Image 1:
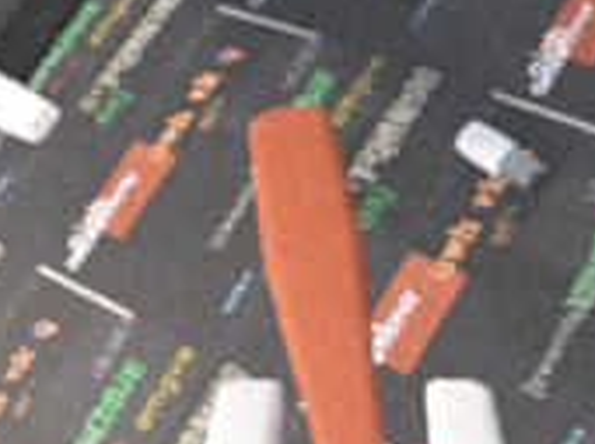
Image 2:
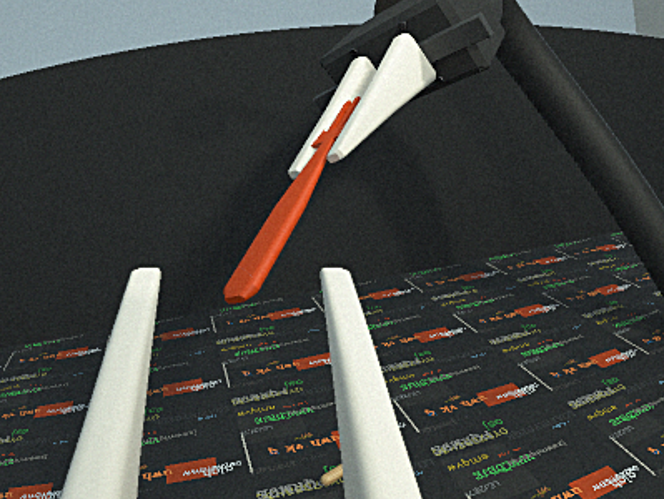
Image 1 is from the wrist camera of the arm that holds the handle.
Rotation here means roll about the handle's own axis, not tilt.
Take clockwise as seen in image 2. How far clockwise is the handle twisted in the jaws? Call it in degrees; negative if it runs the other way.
7
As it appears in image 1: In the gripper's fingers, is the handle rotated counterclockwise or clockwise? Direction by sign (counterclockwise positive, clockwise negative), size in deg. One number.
7
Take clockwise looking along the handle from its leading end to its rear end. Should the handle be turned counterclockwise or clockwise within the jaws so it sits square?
counterclockwise
